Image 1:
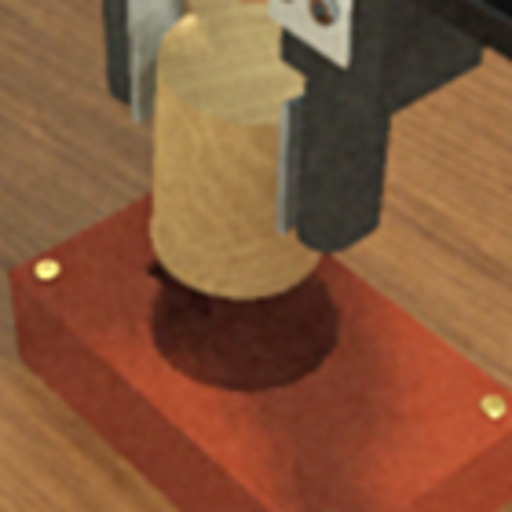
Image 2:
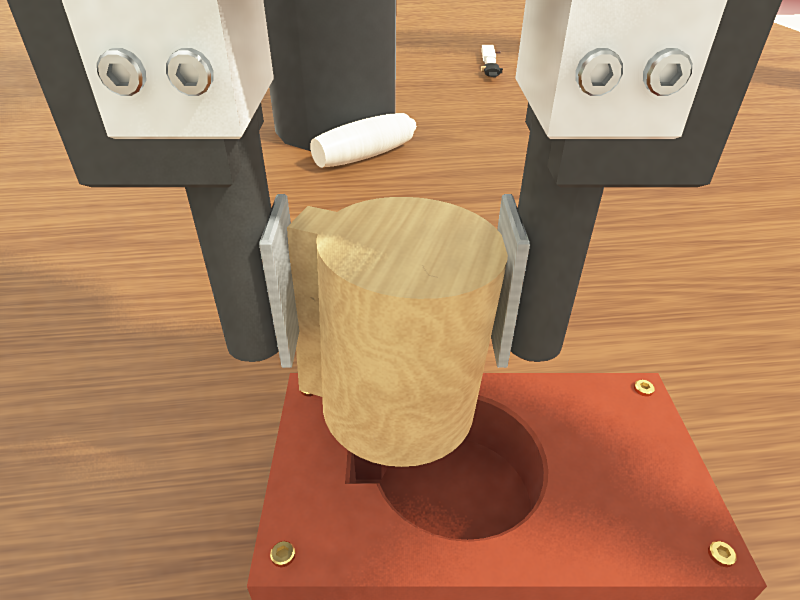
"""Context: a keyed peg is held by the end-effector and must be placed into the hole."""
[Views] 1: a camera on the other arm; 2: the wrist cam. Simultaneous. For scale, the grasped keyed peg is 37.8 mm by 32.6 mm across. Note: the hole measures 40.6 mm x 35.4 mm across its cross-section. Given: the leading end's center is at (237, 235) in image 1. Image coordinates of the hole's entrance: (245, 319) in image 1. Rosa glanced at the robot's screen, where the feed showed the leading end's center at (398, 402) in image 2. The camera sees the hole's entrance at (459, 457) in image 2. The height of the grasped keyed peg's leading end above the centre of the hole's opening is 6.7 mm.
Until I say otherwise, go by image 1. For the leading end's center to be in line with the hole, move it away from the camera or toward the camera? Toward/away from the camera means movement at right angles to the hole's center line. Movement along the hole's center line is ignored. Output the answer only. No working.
Toward

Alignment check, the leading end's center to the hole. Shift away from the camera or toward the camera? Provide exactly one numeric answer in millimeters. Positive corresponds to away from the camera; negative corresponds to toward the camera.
-15.6

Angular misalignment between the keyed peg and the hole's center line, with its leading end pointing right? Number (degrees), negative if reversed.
-3

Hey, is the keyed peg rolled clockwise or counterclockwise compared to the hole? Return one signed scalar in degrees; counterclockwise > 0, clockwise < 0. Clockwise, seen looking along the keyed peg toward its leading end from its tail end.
-18

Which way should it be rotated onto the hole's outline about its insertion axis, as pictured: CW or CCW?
CCW

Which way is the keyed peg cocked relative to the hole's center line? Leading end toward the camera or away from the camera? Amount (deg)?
Away, 2 deg

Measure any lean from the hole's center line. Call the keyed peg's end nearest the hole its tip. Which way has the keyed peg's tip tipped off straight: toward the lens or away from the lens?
Away from the lens, by 2°.
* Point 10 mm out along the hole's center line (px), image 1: (245, 281)
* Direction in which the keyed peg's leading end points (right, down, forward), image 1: [-0.06, 0.60, 0.79]
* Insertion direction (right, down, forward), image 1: [0.00, 0.63, 0.78]
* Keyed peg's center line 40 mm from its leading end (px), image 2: (412, 245)
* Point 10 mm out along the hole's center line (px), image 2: (462, 427)
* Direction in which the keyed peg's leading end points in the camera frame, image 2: [-0.05, 0.79, 0.61]
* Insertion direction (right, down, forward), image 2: [0.00, 0.78, 0.63]
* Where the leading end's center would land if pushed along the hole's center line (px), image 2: (398, 422)
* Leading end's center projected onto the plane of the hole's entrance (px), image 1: (237, 261)

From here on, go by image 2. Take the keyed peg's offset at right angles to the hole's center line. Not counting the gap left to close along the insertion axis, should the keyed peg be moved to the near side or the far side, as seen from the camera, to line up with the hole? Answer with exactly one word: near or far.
near

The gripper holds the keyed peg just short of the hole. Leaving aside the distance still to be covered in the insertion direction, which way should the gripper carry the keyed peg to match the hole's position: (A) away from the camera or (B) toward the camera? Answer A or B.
B
